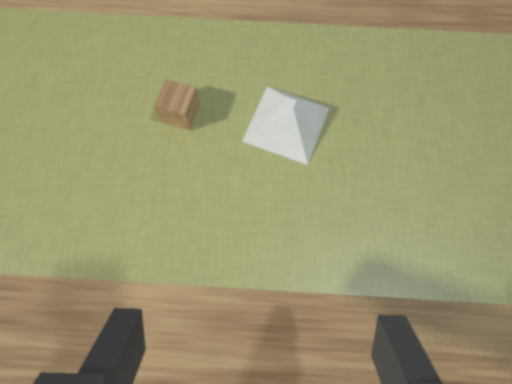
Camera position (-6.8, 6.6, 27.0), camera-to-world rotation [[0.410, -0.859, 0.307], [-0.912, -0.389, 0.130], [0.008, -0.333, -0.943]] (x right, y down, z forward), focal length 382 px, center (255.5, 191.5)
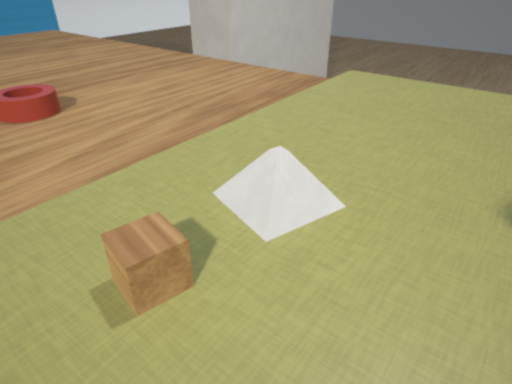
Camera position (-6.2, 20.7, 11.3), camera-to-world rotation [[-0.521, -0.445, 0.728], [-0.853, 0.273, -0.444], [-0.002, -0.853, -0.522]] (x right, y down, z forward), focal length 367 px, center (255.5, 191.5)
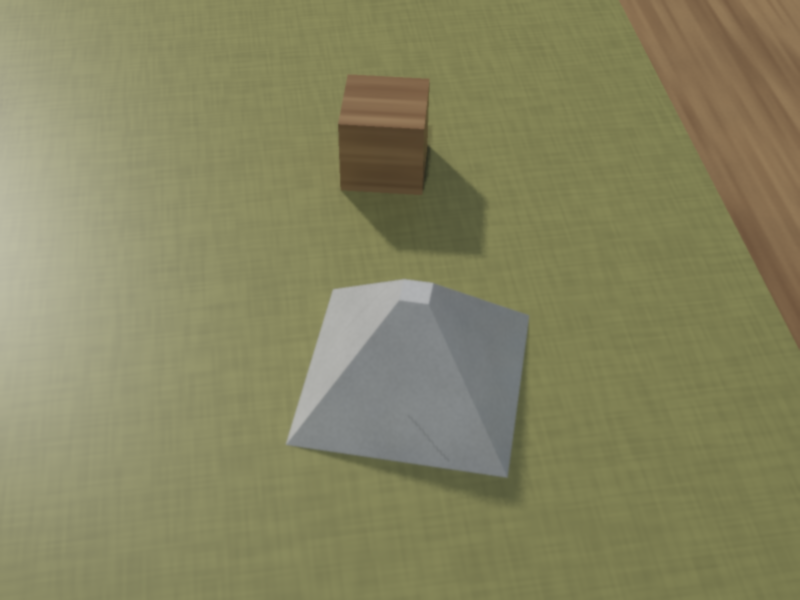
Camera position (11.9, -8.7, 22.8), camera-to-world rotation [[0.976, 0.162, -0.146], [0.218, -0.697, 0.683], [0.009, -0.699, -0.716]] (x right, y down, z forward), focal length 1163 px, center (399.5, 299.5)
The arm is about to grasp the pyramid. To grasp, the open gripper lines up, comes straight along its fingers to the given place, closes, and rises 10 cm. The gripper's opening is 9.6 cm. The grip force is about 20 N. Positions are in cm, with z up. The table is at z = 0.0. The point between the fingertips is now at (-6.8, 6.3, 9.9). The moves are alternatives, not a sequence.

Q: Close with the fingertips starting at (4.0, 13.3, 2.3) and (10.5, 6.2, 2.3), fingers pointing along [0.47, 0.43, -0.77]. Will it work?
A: No

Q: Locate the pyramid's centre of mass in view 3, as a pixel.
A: (414, 353)

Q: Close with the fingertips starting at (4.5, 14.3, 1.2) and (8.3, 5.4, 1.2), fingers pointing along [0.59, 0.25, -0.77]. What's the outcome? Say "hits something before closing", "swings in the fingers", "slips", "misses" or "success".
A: slips
